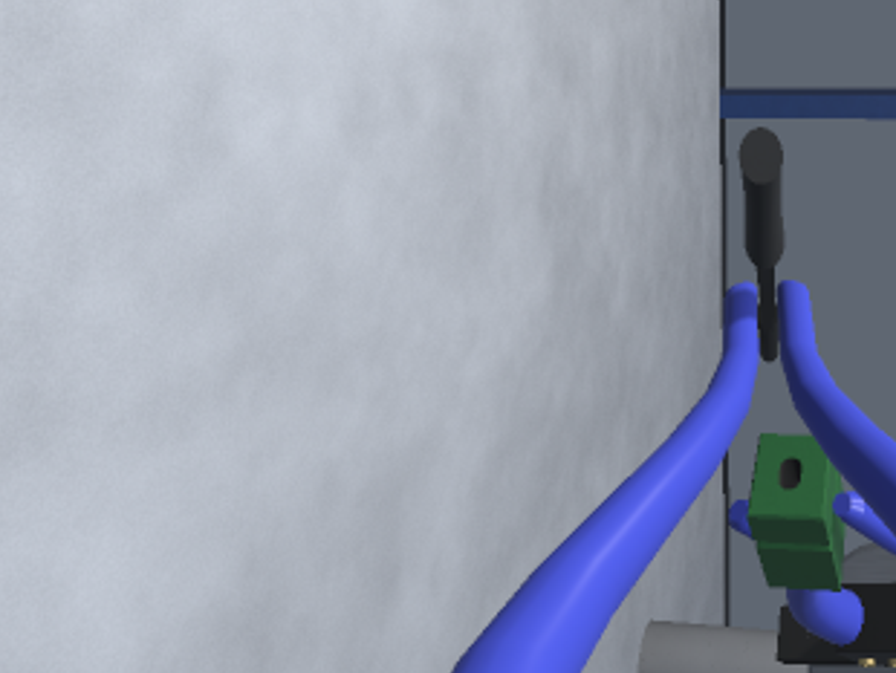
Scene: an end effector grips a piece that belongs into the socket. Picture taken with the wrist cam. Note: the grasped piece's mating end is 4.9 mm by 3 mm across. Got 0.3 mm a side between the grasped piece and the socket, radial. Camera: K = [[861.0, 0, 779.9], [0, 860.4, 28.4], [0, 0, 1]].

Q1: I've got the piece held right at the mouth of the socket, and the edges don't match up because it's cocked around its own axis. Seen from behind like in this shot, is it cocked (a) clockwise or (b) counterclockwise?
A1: b

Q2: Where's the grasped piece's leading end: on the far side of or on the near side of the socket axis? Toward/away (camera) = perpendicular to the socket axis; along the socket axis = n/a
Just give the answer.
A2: far side

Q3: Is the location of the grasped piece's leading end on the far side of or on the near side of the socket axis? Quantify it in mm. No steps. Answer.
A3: far side, 3.5 mm

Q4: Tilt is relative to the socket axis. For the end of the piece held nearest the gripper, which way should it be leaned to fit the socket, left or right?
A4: left

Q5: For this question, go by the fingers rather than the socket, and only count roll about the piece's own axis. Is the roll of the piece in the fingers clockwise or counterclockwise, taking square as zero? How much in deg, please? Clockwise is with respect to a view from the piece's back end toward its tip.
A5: 0°

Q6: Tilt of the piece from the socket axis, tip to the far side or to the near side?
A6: far side

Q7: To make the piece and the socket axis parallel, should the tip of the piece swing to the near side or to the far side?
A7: near side
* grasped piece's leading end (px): [769, 354]
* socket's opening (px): [790, 473]
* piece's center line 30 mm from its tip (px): [763, 210]
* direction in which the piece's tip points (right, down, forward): [0.02, 0.85, 0.53]
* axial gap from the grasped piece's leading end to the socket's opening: 25.1 mm
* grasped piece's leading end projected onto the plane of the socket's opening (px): [793, 451]
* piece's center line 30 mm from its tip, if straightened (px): [733, 210]
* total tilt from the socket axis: 8°
